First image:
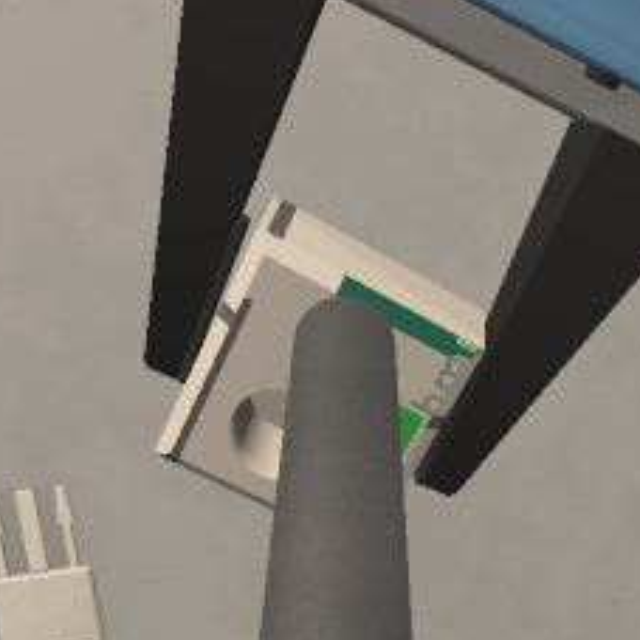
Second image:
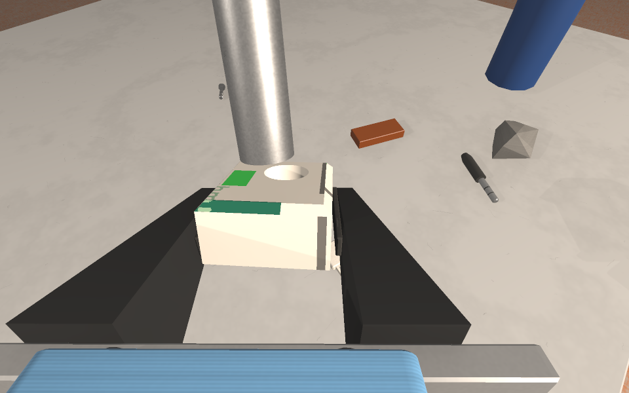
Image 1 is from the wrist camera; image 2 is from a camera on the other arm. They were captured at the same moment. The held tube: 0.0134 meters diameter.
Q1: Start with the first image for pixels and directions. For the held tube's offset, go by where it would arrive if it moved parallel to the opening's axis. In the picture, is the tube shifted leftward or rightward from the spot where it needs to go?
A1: It's shifted rightward.
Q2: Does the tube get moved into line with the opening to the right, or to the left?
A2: left
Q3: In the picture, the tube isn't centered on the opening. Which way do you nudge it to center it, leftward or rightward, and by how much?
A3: Leftward, 5.2 mm
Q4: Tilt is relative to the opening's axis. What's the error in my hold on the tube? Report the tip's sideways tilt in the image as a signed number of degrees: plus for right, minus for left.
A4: -5°
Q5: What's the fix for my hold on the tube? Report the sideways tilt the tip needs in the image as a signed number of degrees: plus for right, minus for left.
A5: 5°
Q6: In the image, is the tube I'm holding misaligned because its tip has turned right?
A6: No
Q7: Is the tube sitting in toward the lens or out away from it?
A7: in
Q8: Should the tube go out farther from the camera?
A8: Yes
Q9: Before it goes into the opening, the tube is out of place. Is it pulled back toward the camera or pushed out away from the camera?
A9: Pulled back
